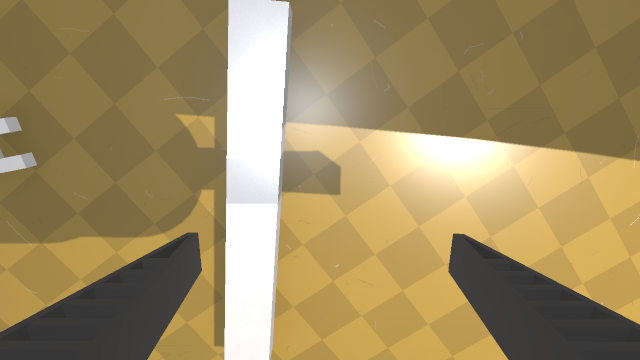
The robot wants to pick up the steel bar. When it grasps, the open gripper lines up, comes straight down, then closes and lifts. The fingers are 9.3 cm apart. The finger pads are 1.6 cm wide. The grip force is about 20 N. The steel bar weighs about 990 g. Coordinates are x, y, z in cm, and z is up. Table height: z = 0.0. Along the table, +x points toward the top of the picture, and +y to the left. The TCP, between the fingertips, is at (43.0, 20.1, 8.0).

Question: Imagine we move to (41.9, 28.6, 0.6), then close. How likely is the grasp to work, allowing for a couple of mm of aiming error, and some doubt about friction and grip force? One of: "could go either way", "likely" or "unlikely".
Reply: unlikely
